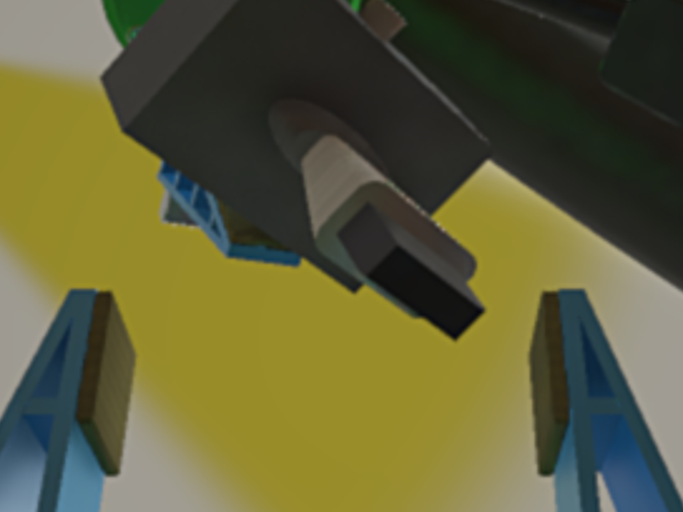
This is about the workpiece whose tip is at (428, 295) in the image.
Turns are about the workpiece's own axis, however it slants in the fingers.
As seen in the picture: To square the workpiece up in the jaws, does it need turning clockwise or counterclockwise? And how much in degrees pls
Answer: 28° counterclockwise
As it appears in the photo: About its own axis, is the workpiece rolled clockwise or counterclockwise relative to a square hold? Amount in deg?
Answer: 28° clockwise
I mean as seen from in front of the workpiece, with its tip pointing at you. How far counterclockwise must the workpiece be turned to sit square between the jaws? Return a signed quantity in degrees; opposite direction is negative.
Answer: 28
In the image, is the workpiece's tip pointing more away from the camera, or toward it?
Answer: Toward
